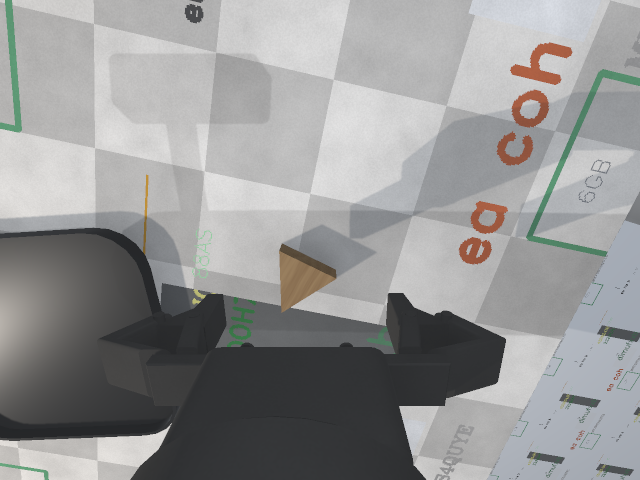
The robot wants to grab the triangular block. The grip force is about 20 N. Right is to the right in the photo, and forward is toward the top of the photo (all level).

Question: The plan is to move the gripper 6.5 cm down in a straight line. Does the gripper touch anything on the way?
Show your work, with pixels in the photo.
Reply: Path of the gripper's tip: (305, 309) to (310, 259)
Height above the table: 3.8 cm to -2.7 cm
After 3.8 cm, a finger hits the table at (240, 263).
Answer: Yes
